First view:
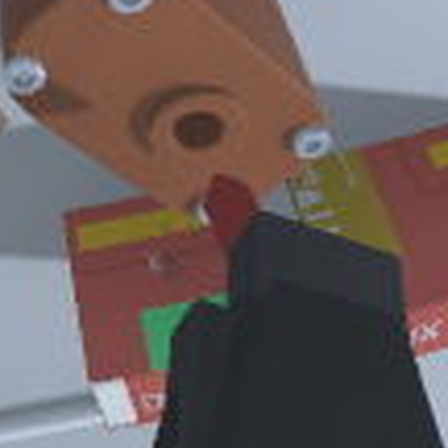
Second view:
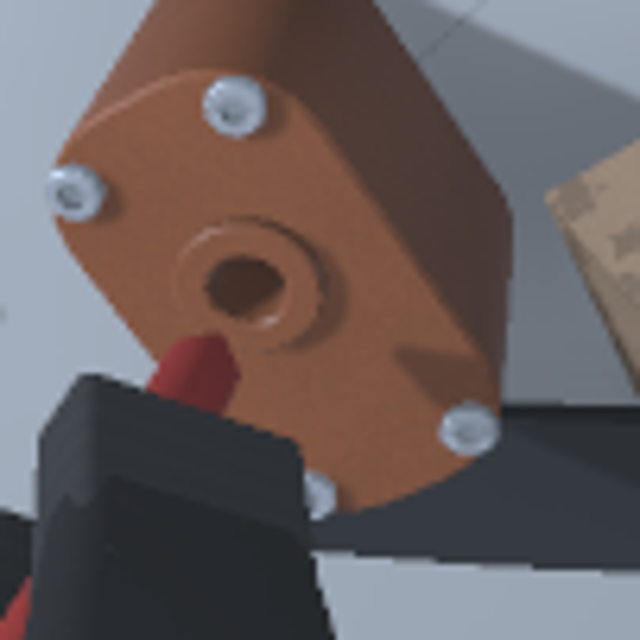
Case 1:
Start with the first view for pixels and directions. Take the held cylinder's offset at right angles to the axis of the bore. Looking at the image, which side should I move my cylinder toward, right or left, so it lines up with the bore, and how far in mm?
Left, 1.0 mm
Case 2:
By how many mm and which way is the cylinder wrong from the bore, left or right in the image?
1.0 mm right
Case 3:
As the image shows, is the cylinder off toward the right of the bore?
Yes
